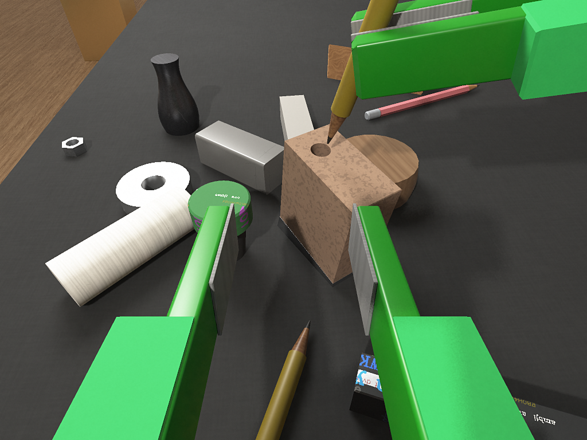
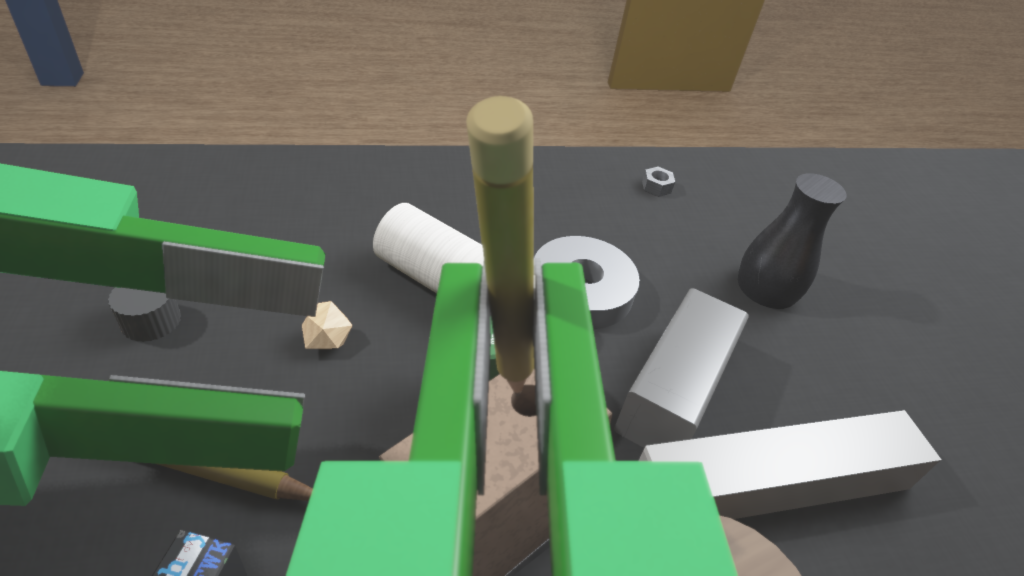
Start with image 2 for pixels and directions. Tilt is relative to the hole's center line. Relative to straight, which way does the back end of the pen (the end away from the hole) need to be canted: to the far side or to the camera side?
Far side
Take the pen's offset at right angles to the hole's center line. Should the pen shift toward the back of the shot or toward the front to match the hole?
Toward the back
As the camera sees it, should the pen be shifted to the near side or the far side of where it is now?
the far side
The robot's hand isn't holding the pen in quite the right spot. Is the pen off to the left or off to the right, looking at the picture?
It's off to the left.
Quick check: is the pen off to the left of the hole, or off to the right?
It's off to the left.
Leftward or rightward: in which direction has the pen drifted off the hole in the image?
Leftward
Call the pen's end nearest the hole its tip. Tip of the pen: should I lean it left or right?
Left.
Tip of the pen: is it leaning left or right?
Right.
